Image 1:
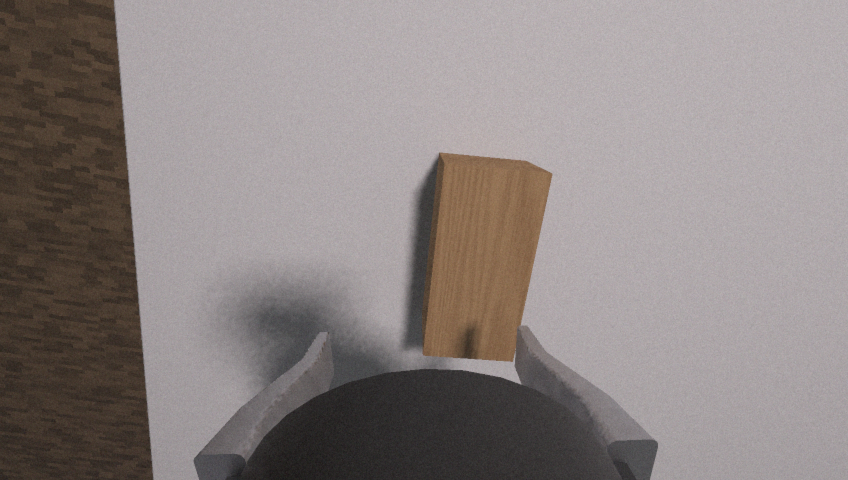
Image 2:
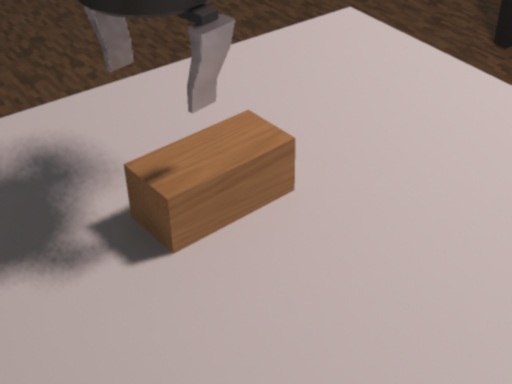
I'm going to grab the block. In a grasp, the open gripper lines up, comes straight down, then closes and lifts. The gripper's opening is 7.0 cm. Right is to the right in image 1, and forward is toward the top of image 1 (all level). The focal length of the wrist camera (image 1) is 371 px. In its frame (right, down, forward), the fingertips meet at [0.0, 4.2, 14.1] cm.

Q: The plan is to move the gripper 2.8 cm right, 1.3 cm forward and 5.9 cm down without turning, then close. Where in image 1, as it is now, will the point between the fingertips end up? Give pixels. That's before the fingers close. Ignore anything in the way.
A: [476, 258]

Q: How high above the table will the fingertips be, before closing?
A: 2.3 cm

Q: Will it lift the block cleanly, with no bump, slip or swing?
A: Yes.

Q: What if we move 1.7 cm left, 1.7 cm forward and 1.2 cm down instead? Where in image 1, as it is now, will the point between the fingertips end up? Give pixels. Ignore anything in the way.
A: [379, 296]

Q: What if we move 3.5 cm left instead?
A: [332, 351]

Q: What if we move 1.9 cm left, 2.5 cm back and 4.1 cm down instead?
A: [385, 342]

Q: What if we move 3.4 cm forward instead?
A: [424, 267]
